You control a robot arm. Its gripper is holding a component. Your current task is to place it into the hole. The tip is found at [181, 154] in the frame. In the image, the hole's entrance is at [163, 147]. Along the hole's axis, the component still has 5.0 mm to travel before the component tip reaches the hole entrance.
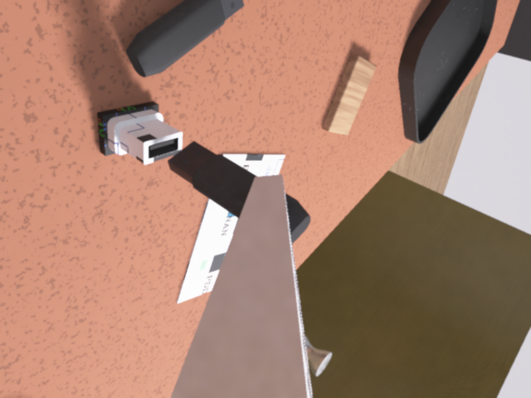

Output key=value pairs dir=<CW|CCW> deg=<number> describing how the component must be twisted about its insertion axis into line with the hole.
dir=CW deg=21.2

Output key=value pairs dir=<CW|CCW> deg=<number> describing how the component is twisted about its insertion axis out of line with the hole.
dir=CCW deg=21.2

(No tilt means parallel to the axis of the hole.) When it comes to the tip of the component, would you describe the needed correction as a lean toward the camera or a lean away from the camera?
Away

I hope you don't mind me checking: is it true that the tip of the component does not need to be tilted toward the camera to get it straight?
Yes

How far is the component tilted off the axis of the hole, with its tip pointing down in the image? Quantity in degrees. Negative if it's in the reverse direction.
-1.6

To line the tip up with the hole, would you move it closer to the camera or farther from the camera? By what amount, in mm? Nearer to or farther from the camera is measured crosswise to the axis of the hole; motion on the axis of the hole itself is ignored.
3.6 mm closer

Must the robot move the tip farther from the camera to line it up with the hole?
No
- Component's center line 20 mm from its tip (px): [225, 182]
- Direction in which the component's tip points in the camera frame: [-0.76, -0.48, 0.43]
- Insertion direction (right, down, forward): [-0.75, -0.44, 0.49]
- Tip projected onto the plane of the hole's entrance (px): [172, 149]
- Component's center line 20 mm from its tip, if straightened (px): [224, 179]
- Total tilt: 3.7°
